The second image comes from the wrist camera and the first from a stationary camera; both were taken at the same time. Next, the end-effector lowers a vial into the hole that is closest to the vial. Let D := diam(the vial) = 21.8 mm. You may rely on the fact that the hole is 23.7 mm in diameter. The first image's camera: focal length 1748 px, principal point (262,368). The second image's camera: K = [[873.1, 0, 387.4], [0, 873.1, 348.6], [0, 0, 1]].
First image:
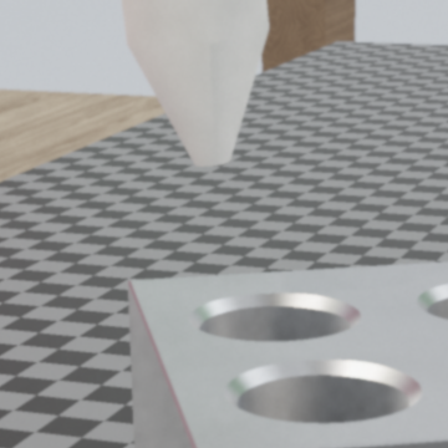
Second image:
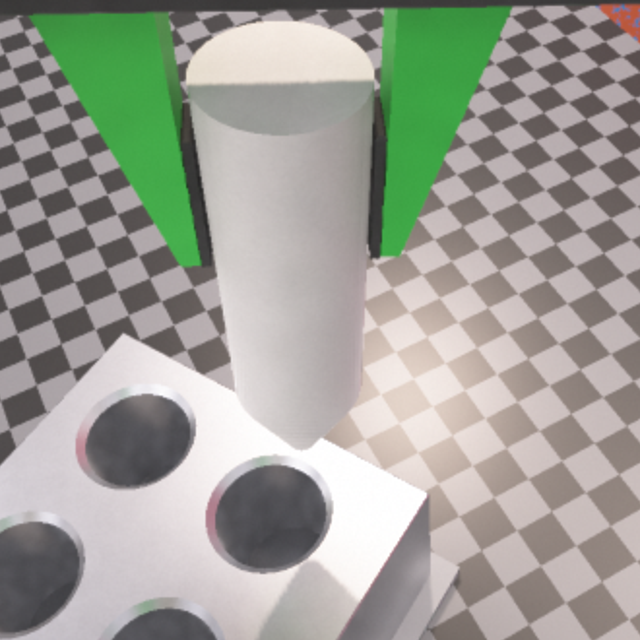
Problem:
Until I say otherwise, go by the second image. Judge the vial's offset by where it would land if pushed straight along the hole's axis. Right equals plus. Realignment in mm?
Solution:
-10.4 mm

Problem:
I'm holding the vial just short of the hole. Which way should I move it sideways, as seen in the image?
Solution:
Left.

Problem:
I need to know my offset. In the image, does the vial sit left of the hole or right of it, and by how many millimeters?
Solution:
Right of it, 10.4 mm

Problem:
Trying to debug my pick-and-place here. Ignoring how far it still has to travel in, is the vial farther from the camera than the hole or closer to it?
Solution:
Farther

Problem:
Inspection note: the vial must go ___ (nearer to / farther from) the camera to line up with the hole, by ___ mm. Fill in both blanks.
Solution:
Nearer to, 0.8 mm

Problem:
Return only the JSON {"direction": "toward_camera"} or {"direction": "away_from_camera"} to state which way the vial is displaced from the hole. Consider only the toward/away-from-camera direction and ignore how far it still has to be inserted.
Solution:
{"direction": "away_from_camera"}

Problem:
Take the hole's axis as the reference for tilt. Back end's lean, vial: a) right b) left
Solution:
a
